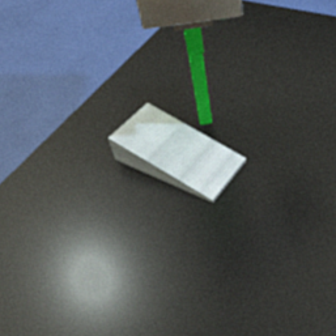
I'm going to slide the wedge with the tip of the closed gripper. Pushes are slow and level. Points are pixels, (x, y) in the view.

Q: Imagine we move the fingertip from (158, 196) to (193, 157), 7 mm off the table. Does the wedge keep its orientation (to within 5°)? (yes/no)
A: no
